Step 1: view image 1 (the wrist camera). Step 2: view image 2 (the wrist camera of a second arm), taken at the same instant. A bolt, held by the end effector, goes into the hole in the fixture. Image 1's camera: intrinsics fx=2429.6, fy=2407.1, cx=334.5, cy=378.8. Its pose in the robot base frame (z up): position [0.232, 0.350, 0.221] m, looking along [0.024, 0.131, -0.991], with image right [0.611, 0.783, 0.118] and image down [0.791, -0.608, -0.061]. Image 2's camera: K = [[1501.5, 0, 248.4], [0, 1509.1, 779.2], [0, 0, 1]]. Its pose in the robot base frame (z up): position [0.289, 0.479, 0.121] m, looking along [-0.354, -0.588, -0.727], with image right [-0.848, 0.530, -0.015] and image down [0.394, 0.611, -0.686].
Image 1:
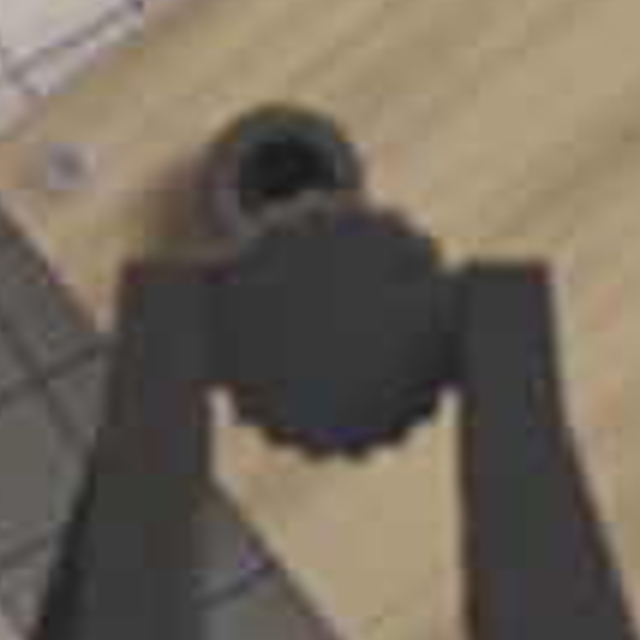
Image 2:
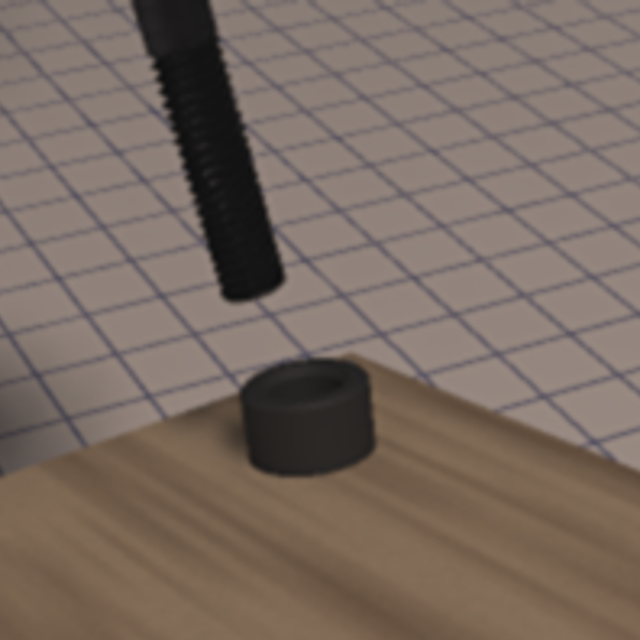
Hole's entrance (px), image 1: (279, 184)
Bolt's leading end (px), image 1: (335, 222)
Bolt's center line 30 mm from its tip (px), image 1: (335, 304)
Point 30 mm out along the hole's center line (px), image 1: (237, 183)
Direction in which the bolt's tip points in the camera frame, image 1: [0.00, -0.22, 0.98]
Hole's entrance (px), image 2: (303, 380)
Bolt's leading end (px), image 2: (254, 288)
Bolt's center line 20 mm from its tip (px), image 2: (181, 40)
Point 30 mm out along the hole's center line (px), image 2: (260, 16)
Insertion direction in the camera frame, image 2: [0.14, 0.81, 0.57]
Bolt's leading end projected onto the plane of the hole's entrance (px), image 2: (269, 403)
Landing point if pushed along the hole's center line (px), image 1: (344, 220)

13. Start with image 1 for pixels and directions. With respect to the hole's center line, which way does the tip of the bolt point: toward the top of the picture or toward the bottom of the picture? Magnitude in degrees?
Up, 8°

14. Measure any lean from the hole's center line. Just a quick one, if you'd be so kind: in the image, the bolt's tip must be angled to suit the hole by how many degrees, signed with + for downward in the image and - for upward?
+8°

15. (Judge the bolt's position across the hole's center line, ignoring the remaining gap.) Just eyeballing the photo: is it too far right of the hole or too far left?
It's too far right.

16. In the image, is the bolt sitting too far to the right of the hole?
Yes

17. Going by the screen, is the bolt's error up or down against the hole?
The error is down on the screen.

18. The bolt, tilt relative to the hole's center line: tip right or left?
Left

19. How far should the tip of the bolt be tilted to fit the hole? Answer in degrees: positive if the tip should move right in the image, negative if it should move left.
+4°

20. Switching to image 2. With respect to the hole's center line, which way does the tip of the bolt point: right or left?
Right

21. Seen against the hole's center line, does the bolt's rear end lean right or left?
Left

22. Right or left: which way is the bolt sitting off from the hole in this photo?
left

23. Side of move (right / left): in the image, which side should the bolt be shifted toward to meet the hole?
Right
